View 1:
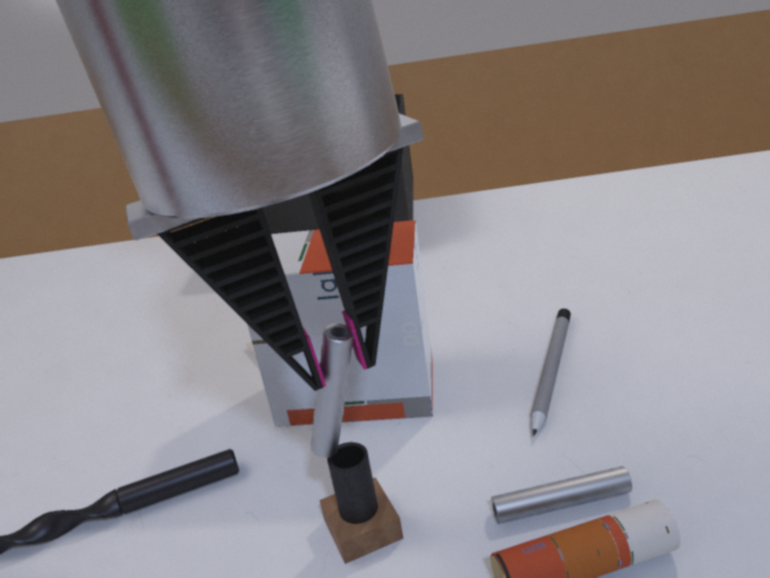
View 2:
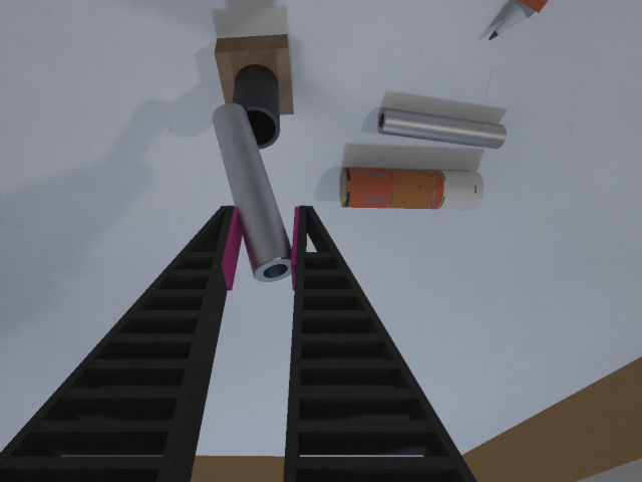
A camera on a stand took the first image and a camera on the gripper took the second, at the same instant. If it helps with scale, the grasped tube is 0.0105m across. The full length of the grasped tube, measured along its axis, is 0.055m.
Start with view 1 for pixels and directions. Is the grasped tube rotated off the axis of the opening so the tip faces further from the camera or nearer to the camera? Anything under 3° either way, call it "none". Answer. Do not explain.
Further

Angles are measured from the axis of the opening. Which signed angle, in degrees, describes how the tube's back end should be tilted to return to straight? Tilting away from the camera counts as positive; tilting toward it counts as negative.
+7°

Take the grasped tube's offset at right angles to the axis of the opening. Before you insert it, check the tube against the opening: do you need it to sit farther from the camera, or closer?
Closer

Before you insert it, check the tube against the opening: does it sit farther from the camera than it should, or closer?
Farther

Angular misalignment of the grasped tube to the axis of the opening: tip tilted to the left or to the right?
Left

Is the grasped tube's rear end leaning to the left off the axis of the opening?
No
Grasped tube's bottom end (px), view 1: [324, 447]
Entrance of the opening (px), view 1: [347, 456]
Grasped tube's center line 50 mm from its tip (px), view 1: [337, 343]
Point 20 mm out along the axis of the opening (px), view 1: [338, 414]
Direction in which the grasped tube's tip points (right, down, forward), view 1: [-0.13, 0.83, 0.54]
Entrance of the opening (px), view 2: [255, 128]
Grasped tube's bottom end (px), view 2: [229, 117]
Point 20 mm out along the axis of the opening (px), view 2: [254, 168]
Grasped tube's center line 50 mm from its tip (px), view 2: [270, 253]
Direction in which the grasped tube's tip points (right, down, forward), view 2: [-0.31, -0.80, 0.51]
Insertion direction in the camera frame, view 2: [-0.09, -0.74, 0.67]
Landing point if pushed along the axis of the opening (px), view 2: [230, 112]
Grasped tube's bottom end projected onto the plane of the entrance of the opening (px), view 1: [325, 452]
